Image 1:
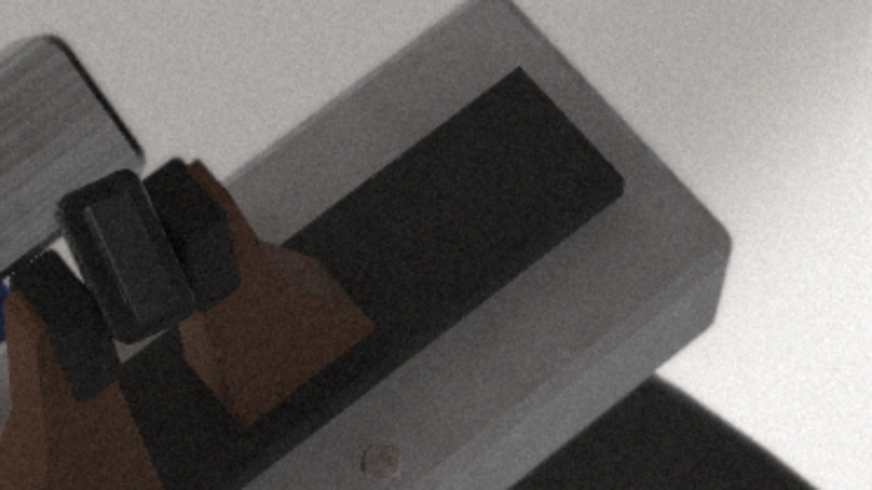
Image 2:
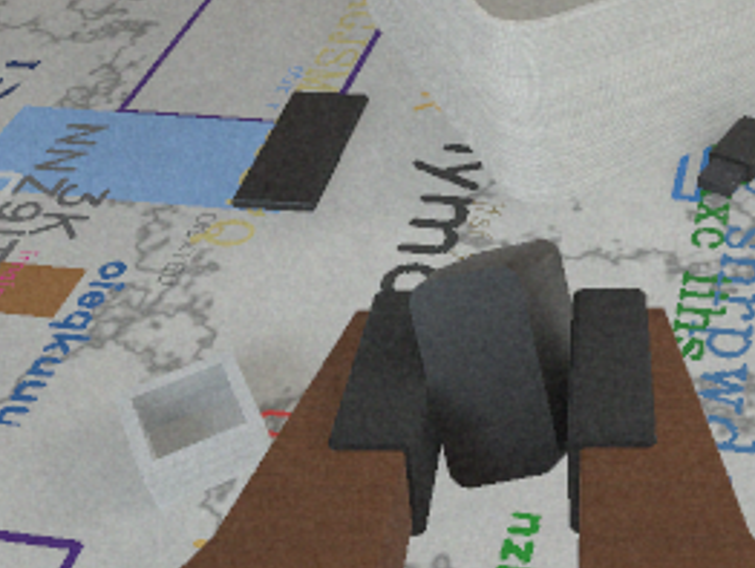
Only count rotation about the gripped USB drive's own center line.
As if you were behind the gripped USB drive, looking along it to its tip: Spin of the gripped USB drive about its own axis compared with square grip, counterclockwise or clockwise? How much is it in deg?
Counterclockwise, 11.7°
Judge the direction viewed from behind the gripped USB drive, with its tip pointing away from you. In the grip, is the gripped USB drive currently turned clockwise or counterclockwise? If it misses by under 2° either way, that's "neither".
Counterclockwise
